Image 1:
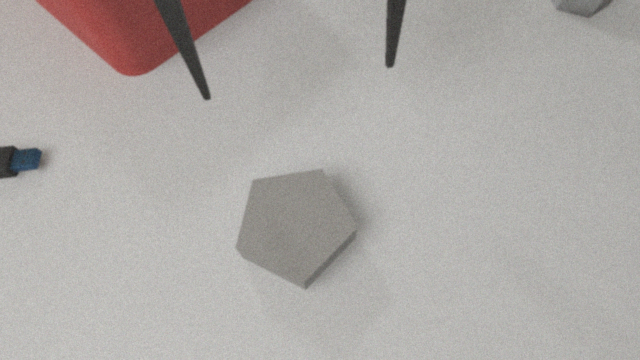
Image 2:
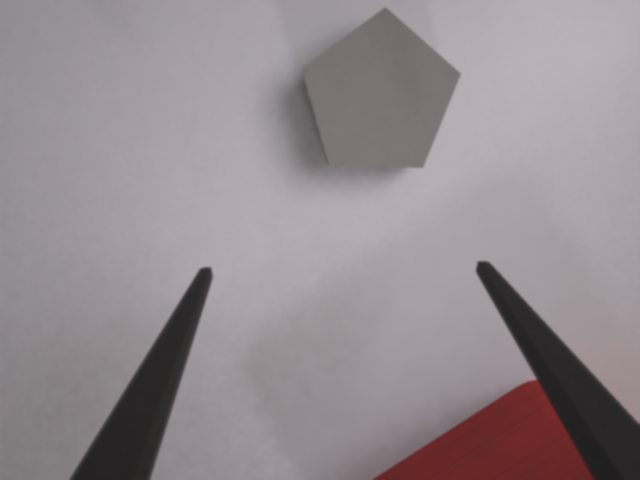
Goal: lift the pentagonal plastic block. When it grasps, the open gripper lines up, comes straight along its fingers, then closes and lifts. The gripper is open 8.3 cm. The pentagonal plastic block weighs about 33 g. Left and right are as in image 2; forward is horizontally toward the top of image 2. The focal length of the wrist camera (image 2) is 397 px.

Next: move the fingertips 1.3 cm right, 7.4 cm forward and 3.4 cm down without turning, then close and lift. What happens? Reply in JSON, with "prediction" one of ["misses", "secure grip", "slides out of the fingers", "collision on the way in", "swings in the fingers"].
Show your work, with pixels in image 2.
Open fingertips: (261, 44) and (492, 41)
Their height above the table: 1.3 cm
Way in: clear.
The fingers overlap it by 0.5 cm from their tips.
They meet a corner or a slope.
That's too steep for friction to hold.
Answer: {"prediction": "slides out of the fingers"}

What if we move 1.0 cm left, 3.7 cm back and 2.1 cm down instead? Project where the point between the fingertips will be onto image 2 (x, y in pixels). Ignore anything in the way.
(314, 344)

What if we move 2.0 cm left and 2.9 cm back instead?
(282, 353)

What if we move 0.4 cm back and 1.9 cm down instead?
(340, 264)

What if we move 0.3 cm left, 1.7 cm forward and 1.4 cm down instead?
(332, 209)
